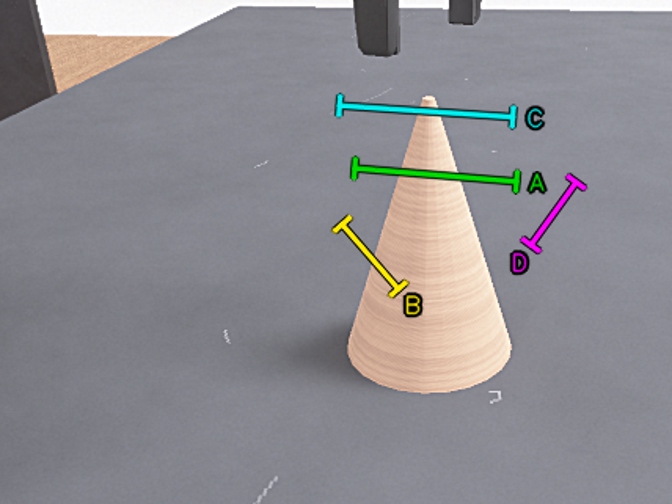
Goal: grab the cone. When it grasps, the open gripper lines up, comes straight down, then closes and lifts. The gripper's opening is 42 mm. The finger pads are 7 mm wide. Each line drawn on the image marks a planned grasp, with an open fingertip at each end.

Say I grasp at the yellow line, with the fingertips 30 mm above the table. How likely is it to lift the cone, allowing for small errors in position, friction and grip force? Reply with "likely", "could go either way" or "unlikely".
unlikely
